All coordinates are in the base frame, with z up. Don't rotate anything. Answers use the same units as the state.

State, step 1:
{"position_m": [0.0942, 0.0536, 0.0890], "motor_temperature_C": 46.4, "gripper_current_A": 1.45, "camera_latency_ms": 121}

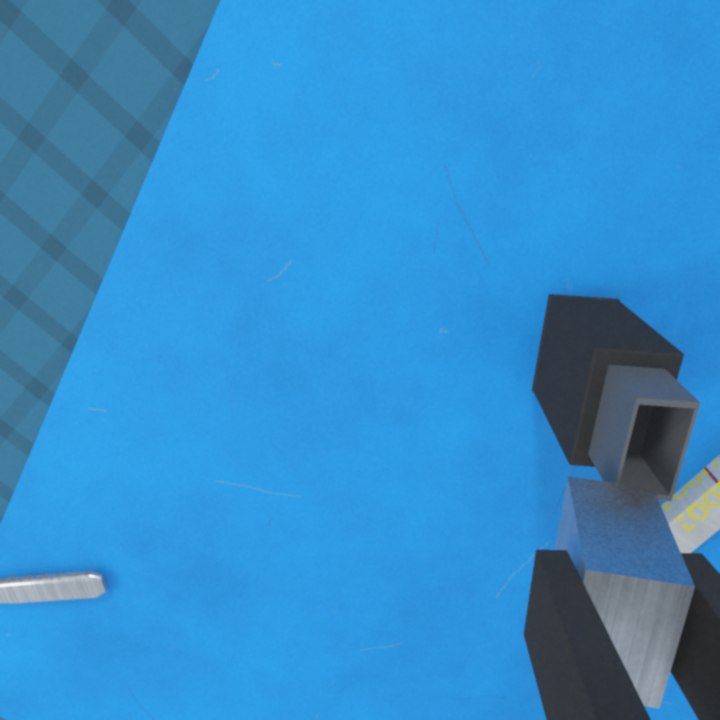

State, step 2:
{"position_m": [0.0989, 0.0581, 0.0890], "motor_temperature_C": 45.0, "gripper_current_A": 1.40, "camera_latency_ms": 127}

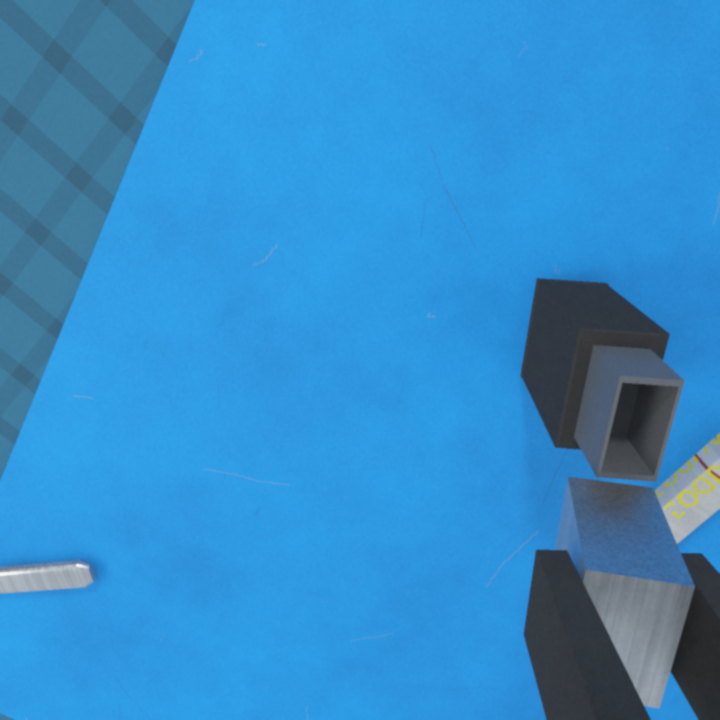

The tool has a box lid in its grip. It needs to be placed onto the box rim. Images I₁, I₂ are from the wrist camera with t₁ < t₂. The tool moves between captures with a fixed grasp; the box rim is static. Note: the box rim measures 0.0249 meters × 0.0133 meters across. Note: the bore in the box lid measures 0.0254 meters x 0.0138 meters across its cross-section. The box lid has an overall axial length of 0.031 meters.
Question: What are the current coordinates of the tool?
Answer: [0.0989, 0.0581, 0.0890]

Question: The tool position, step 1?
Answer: [0.0942, 0.0536, 0.0890]

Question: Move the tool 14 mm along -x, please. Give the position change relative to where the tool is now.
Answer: [-0.0140, 0.0000, 0.0000]

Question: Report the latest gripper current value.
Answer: 1.40 A
